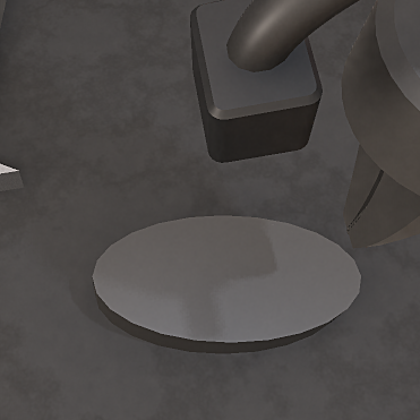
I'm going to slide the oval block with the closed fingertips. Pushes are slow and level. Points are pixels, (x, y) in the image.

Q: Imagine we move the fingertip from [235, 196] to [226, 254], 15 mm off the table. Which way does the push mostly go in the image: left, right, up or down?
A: down

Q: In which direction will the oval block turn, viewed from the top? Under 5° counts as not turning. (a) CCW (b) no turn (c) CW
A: b
